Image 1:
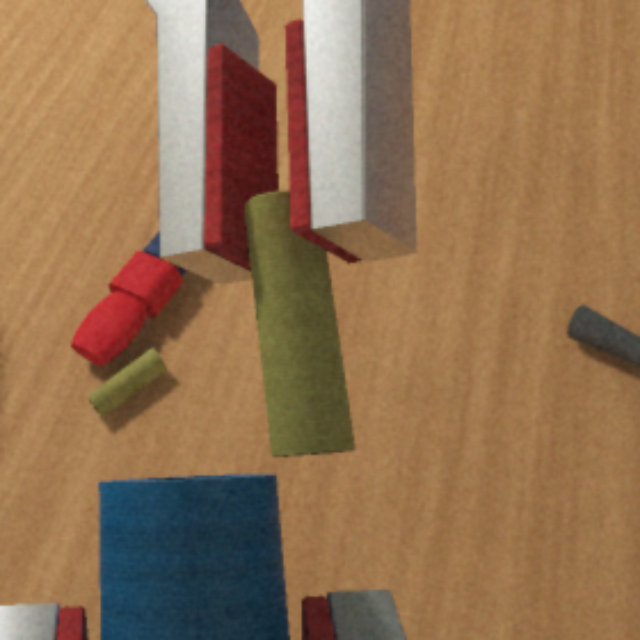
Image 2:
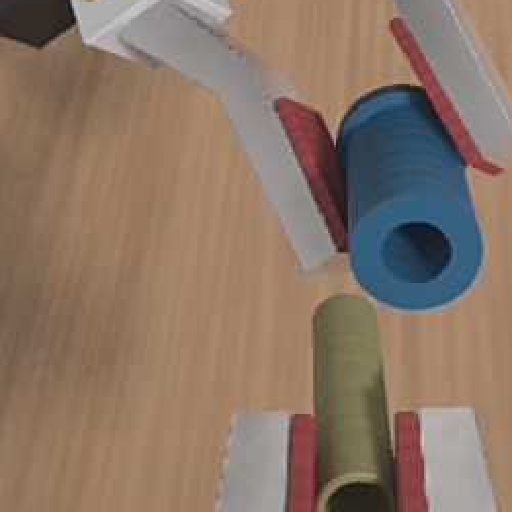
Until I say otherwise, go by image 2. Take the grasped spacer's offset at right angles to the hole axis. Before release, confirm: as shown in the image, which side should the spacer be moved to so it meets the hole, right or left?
Right

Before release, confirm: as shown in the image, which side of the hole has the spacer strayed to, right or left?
Left

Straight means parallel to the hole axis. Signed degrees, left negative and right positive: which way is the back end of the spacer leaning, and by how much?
+2°

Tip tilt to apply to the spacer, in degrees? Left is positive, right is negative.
-2°

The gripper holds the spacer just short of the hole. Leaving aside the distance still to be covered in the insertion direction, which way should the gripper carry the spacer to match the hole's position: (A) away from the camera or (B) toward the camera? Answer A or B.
B

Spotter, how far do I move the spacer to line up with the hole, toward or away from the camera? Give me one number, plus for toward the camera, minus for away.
+7.0 mm
